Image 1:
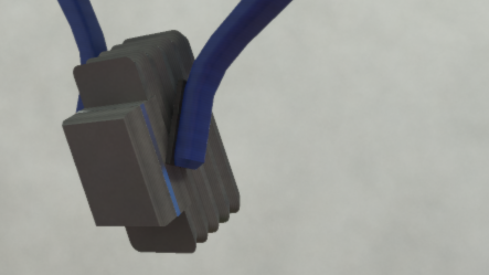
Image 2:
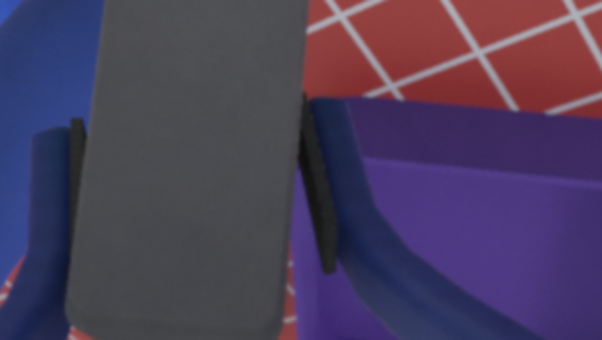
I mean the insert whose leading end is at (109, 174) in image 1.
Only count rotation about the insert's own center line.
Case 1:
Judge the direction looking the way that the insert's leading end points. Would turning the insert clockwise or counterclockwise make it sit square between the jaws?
Counterclockwise
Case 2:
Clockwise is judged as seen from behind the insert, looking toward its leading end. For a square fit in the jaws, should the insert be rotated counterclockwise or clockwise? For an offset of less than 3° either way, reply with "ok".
Counterclockwise
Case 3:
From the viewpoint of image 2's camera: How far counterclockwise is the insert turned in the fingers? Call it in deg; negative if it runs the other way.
-12
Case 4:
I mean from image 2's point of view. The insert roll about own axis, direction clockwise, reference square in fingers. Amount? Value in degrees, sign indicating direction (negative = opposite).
12
